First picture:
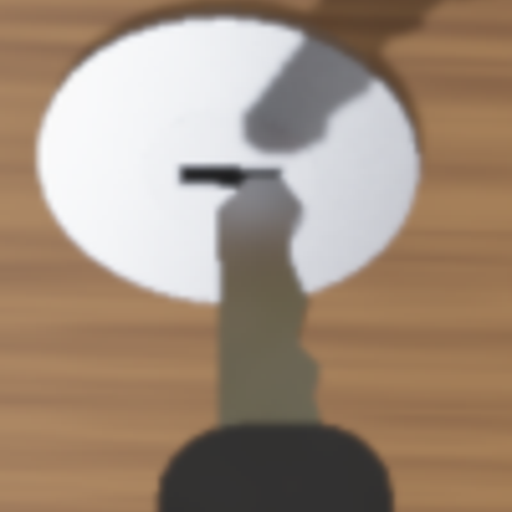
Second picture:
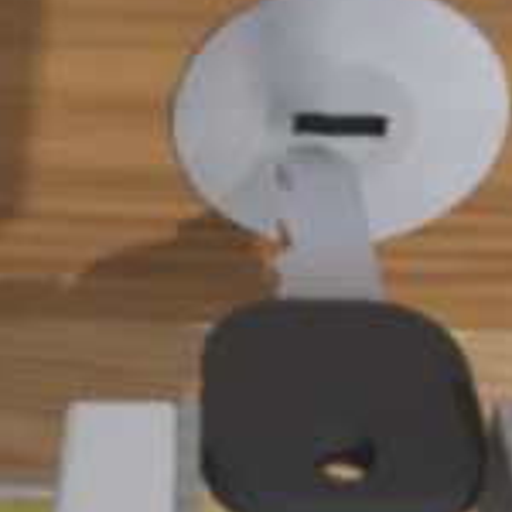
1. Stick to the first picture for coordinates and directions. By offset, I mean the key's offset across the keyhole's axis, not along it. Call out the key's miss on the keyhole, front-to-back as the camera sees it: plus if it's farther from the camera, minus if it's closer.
-2 mm

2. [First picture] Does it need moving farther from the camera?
Yes.

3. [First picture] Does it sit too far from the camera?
No.

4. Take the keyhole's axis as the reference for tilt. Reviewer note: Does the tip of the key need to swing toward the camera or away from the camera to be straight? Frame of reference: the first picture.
The tip needs to swing 9° away from the camera.

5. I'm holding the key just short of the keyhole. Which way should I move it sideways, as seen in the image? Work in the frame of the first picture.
Left.

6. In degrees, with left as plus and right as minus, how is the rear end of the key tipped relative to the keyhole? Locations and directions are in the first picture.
-2°

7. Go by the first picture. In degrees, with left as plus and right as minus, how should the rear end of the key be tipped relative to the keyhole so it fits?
+2°

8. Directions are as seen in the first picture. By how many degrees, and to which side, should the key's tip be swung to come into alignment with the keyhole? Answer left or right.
2 degrees, right
